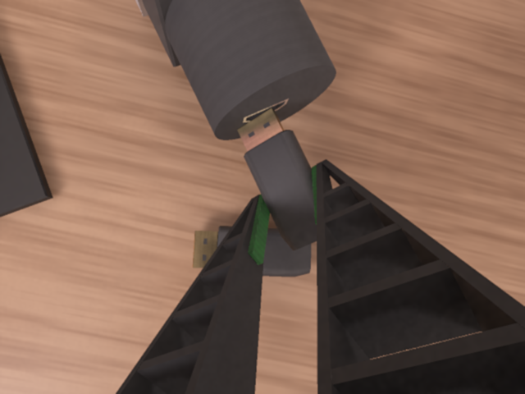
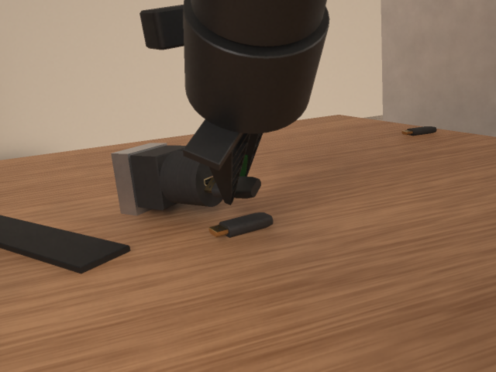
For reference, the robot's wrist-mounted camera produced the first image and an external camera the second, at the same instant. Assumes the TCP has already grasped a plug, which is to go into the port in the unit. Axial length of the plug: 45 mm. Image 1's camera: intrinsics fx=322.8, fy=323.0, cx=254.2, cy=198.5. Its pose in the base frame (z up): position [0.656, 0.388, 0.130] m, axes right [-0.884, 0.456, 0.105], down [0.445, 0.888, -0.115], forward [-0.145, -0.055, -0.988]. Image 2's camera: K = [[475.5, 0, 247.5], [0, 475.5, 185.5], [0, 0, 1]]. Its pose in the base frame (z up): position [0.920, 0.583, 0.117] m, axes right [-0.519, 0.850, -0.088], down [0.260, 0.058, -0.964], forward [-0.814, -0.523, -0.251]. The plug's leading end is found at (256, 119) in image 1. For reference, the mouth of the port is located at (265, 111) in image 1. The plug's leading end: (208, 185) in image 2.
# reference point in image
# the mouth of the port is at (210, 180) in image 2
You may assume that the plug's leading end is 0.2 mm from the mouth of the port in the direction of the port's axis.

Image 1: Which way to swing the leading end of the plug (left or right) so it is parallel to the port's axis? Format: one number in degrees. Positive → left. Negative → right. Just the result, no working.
1

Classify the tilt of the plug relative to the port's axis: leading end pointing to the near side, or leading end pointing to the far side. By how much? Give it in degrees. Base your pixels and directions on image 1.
Far side, 2 degrees

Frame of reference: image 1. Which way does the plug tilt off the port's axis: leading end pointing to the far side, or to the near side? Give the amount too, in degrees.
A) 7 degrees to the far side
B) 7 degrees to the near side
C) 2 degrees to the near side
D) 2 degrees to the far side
D

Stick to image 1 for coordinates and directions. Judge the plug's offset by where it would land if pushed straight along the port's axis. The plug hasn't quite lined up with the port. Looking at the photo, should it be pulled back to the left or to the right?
It should be pulled back to the right.

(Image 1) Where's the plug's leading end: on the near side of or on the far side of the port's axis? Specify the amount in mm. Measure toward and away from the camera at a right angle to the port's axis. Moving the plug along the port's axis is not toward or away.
Far side, 2.2 mm

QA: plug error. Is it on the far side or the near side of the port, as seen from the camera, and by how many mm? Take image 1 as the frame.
Far side, 2.2 mm

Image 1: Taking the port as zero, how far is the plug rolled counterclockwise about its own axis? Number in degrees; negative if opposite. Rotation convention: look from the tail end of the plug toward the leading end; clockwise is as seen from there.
31

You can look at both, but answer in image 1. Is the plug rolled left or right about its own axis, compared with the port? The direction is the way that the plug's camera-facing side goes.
Left

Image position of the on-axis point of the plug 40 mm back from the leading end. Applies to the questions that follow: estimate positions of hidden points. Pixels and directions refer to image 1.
(307, 226)

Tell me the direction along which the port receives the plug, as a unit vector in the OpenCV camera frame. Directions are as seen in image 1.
[-0.44, -0.90, 0.06]

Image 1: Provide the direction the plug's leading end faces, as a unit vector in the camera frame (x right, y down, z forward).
[-0.42, -0.90, 0.10]

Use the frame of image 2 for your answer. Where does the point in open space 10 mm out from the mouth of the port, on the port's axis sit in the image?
(220, 181)

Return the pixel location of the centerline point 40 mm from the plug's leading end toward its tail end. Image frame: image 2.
(250, 187)

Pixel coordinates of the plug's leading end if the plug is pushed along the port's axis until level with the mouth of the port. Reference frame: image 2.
(208, 185)

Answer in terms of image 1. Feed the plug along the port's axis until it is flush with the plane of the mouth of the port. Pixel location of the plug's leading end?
(255, 118)
